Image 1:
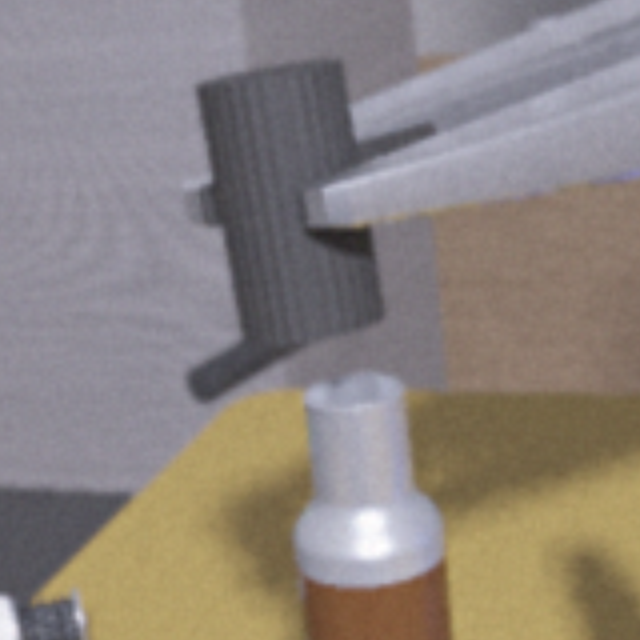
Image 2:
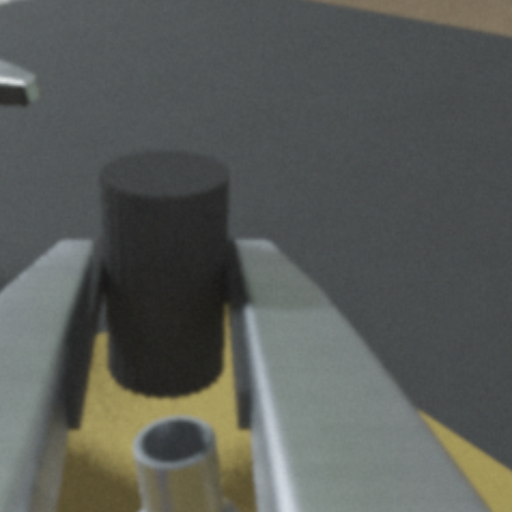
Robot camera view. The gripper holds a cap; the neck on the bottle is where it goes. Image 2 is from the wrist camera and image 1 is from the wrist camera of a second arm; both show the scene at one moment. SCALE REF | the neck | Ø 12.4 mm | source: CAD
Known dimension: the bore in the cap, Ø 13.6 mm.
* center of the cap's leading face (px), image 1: x=314, y=326
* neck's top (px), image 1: x=353, y=390
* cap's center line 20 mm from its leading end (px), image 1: x=284, y=161
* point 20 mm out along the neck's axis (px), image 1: x=336, y=232
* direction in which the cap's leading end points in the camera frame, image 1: [0.17, 0.95, 0.27]
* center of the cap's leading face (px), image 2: x=166, y=365
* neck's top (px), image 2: x=174, y=440
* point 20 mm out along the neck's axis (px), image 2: x=158, y=324
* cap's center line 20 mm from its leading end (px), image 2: x=165, y=244
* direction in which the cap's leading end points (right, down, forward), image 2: [0.00, 0.90, 0.44]
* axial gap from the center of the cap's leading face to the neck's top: 9.9 mm
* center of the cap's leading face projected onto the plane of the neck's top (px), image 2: x=173, y=419
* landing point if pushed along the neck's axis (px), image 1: x=322, y=403

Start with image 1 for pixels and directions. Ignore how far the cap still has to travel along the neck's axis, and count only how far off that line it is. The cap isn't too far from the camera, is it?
No, it isn't.

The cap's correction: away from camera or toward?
Away from the camera.

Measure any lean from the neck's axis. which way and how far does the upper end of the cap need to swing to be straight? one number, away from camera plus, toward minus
-5°

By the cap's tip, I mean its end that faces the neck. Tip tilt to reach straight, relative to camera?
5° away from the camera.

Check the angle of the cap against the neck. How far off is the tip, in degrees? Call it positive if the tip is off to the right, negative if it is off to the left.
+4°

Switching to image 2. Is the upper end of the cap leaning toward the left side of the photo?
No

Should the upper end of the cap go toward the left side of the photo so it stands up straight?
Yes
